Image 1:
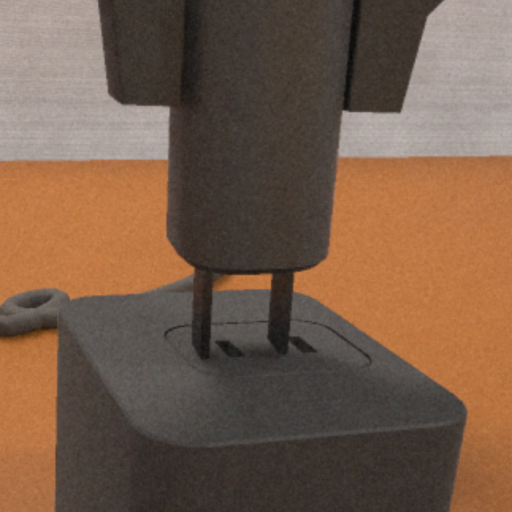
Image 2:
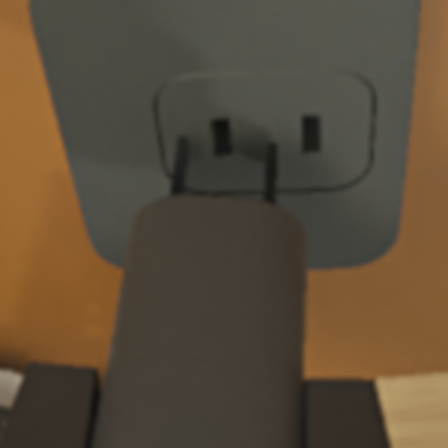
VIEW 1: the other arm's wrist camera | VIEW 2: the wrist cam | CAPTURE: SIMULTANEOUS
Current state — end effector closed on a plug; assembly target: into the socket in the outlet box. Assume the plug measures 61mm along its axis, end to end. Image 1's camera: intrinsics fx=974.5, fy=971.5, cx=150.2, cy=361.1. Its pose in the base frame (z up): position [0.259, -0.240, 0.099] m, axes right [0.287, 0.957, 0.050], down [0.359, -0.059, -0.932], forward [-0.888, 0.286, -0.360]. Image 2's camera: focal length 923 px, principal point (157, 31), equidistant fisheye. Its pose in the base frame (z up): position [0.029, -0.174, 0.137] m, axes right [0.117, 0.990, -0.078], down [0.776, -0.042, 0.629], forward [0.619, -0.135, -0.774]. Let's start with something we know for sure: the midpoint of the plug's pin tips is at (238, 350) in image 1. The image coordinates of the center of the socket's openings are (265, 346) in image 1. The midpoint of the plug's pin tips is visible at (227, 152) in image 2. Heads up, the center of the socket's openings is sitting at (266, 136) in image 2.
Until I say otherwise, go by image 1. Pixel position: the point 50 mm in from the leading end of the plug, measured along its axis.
(258, 20)

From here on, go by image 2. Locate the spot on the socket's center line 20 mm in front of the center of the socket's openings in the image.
(267, 248)

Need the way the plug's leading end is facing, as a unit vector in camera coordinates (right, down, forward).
[0.12, -0.66, 0.74]

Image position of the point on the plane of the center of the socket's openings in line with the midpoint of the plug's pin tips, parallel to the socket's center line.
(227, 149)

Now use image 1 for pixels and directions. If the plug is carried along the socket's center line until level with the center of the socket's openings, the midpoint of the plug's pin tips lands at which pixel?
(238, 353)

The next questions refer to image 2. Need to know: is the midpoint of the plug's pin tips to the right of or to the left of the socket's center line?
Left

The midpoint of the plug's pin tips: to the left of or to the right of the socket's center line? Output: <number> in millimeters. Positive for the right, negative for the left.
-6

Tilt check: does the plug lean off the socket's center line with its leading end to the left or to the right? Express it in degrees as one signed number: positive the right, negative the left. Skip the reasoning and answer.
2.6

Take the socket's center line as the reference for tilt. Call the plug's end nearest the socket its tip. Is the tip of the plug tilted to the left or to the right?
The tip is tilted to the right.

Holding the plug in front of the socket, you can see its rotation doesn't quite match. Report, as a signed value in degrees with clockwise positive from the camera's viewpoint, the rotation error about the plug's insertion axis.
+6.2 degrees

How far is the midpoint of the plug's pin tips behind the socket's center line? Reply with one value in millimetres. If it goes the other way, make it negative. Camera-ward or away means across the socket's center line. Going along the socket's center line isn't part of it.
3

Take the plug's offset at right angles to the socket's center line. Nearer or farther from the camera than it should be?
farther

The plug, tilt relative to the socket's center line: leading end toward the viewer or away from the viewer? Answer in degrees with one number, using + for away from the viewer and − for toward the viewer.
-2.7

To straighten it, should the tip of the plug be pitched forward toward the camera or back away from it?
The tip should be pitched back away from the camera.
